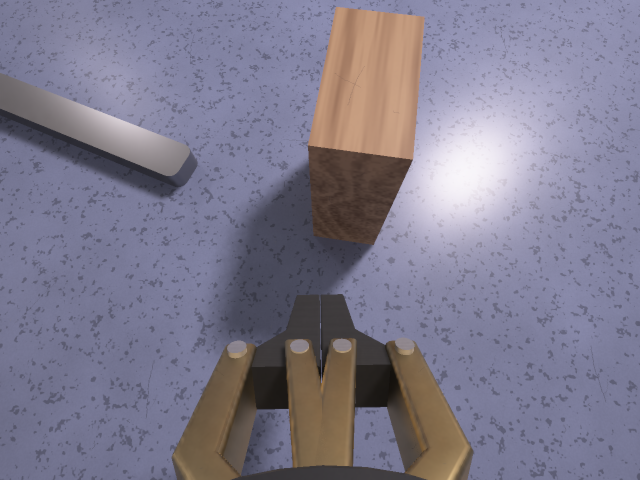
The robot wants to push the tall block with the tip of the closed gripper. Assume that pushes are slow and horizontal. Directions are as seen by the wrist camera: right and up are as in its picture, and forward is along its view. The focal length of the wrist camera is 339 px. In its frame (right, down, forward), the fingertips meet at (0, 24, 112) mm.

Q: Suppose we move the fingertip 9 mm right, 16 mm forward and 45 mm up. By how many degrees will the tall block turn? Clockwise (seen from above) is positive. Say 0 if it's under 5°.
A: 0

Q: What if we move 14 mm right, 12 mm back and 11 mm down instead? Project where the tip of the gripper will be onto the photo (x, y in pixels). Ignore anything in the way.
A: (366, 358)

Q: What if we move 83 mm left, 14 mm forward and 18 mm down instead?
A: (96, 352)

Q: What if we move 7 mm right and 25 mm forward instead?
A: (338, 299)

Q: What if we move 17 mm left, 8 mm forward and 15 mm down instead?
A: (271, 348)
